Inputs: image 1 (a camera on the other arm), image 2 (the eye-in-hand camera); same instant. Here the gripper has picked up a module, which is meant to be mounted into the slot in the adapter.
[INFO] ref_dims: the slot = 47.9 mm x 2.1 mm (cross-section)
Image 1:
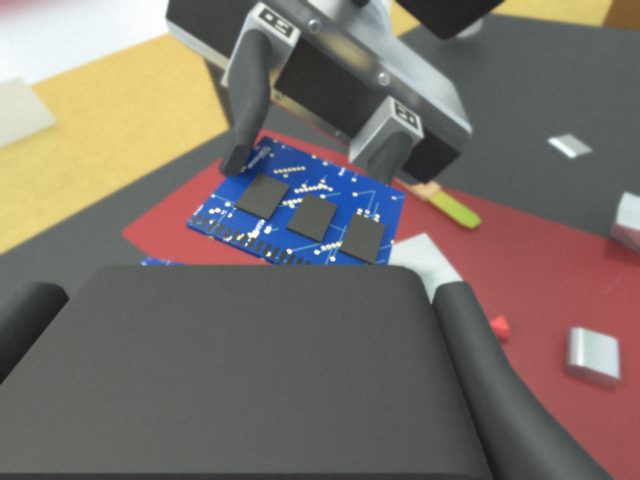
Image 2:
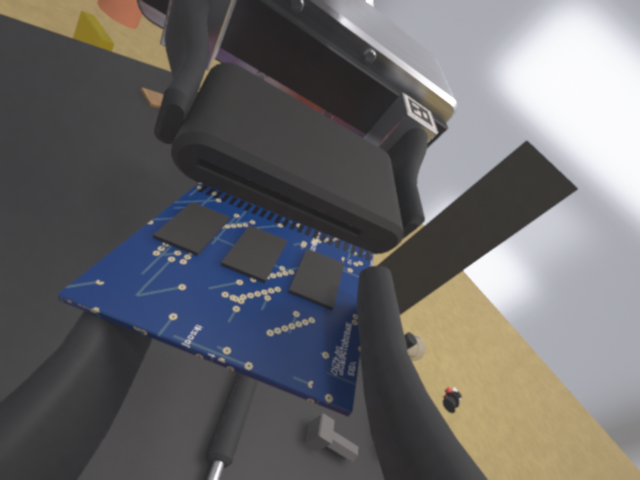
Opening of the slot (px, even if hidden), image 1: (277, 286)
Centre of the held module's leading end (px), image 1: (279, 265)
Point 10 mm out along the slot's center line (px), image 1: (281, 256)
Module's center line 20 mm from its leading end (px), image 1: (309, 210)
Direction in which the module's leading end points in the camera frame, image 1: [-0.32, 0.69, -0.65]
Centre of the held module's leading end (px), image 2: (286, 220)
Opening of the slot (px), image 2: (288, 202)
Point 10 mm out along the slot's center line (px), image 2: (284, 230)
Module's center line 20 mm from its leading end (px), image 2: (258, 267)
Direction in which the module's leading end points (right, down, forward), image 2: [0.21, -0.53, 0.82]
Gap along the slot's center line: 7 mm
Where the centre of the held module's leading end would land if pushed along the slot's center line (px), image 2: (288, 202)
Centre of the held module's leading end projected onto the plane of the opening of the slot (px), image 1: (276, 286)
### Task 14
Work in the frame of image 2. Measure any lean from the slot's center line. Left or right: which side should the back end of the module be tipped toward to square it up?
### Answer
Right
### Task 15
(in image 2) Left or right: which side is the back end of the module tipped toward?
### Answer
Left
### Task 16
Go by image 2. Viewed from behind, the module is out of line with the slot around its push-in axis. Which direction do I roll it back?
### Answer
Clockwise
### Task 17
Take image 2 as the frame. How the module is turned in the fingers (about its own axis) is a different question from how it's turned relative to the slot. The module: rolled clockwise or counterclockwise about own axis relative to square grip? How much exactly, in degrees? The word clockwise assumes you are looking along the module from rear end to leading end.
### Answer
19.0° clockwise
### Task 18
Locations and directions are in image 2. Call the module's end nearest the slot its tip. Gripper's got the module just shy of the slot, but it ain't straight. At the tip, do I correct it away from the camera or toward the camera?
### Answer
Toward
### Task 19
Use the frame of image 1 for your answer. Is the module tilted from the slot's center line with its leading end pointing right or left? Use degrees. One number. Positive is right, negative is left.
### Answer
-16.6
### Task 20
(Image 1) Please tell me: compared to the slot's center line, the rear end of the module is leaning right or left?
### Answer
Right
